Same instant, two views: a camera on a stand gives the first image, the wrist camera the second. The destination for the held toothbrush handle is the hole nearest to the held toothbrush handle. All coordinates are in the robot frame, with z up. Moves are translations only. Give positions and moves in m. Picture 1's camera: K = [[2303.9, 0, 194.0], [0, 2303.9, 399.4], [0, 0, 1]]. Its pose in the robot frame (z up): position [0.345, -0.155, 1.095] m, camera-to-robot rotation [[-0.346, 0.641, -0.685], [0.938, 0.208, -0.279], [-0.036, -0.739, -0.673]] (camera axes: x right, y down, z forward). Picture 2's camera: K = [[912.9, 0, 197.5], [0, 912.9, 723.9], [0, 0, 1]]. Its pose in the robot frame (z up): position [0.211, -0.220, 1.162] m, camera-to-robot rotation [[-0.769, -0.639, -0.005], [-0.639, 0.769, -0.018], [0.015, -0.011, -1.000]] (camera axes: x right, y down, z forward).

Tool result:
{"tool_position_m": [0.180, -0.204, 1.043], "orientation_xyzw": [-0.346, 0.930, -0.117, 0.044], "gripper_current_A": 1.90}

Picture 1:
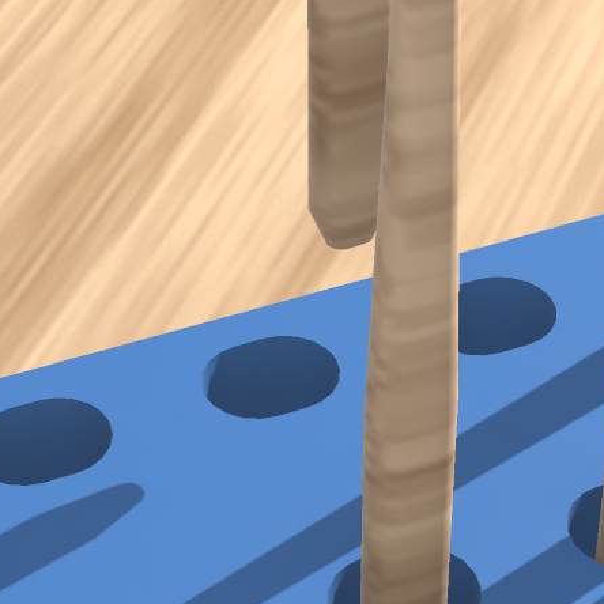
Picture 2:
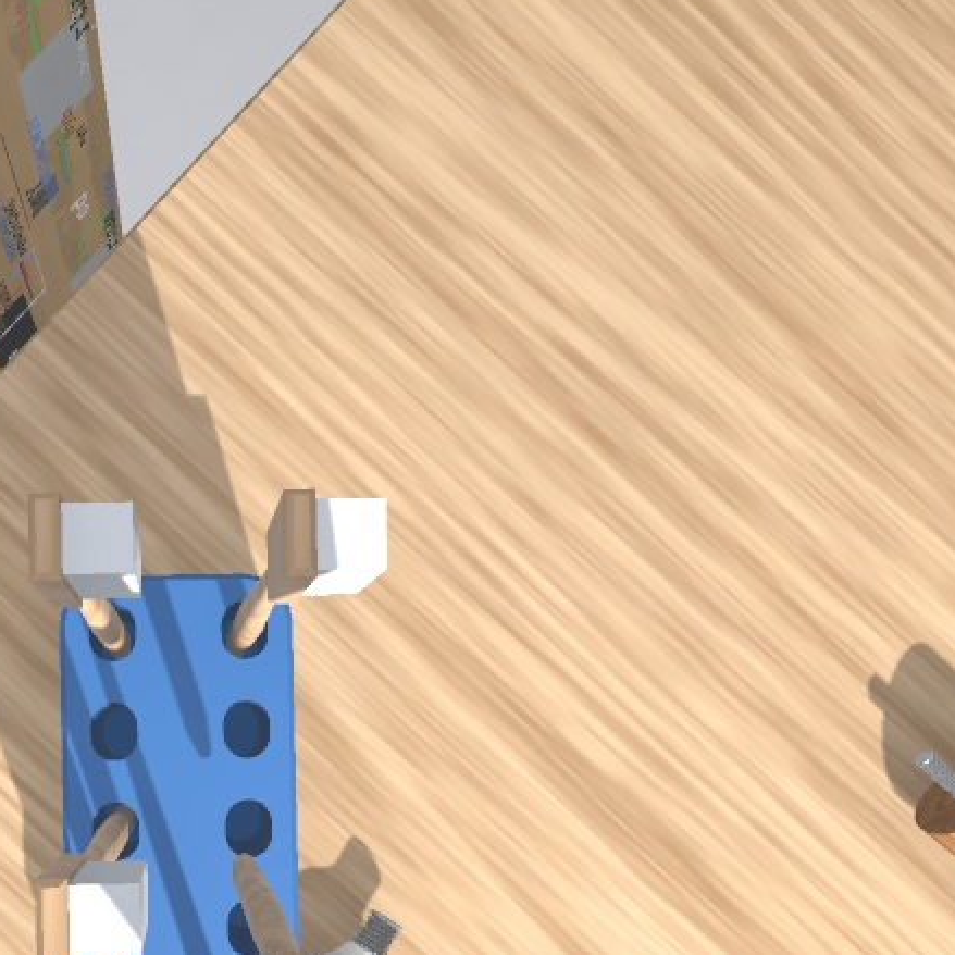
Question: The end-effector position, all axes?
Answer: [0.180, -0.204, 1.043]
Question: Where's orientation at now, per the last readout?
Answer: [-0.346, 0.930, -0.117, 0.044]
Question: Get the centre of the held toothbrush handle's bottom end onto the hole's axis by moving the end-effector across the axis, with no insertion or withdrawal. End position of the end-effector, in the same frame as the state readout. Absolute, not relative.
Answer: [0.183, -0.211, 1.043]
